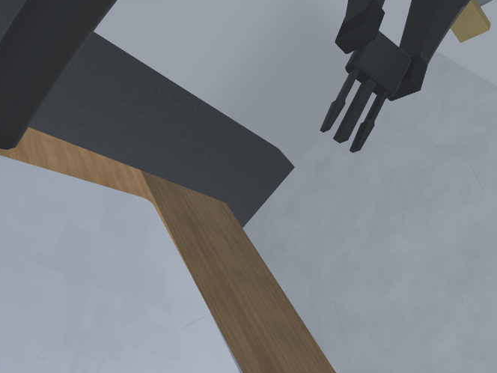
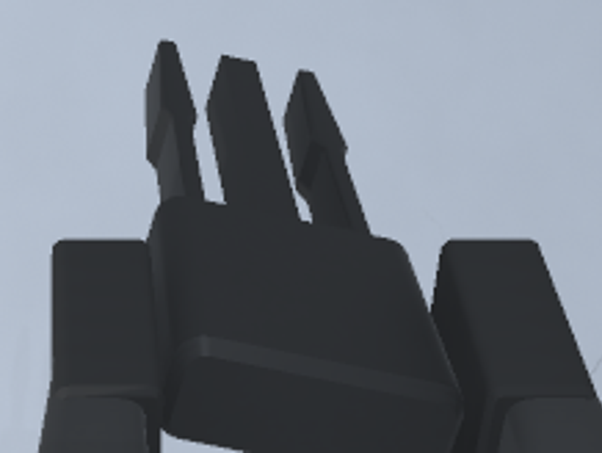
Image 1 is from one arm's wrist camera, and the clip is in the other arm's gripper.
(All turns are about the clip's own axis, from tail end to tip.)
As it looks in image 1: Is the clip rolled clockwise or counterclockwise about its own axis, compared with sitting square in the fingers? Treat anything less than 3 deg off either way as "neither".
Counterclockwise
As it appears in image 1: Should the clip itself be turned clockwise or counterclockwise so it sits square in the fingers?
Clockwise
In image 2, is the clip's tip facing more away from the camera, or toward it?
Away
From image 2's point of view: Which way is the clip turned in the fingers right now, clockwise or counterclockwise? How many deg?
13 deg clockwise
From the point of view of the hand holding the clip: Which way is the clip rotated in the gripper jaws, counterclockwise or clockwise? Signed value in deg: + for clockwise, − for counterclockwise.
13
